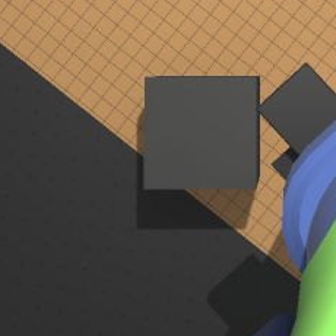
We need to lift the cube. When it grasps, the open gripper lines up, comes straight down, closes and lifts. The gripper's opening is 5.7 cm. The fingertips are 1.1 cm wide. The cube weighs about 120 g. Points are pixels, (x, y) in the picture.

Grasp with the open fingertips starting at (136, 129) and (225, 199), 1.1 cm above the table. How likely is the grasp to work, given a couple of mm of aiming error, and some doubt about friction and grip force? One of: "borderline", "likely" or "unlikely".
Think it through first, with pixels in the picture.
Way in: clear.
The fingers overlap it by 4.0 cm from their tips.
They meet a corner or a slope.
That's too steep for friction to hold.
Answer: unlikely
